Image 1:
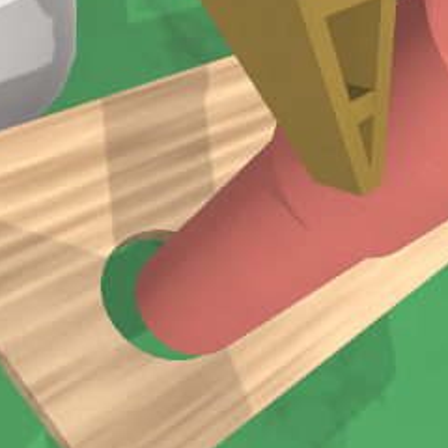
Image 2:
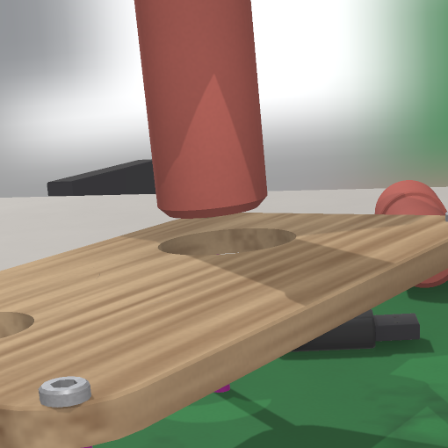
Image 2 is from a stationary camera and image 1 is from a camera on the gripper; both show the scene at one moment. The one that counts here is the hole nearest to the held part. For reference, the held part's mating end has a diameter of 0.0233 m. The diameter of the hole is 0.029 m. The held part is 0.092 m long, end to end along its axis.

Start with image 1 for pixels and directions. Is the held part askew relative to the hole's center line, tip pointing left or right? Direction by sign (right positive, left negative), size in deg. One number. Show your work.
Tip at (189, 302)
50 mm back along its center line: (322, 197)
If it were straight, that would be at (317, 195)
The difference has a component of 6.1 px right
At about 5.94 px/mm, that's 6.1 / 5.94 = 1.0 mm
Its back end leans asin(1.0 / 50) = 1° that way, so its tip points left
So: -1

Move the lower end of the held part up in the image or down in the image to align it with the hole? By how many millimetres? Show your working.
Tip at (189, 302), hole at (172, 293)
Gap along the axis ≈ 6.3 mm
Pushed straight in, it lands at (177, 312)
Its miss has a component of 17.1 px down in the image
Scale that way ≈ 4.41 px/mm
Offset = 17.1 / 4.41 = 3.9 mm
So: 3.9 mm up

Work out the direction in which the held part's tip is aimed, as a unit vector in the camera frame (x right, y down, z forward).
[-0.62, 0.33, 0.71]

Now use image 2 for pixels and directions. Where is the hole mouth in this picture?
(226, 241)

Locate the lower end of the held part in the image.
(213, 210)

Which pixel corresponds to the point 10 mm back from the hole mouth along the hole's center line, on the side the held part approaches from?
(222, 193)

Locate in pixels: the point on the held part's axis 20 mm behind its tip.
(203, 114)

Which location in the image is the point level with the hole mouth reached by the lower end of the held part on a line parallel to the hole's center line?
(215, 239)
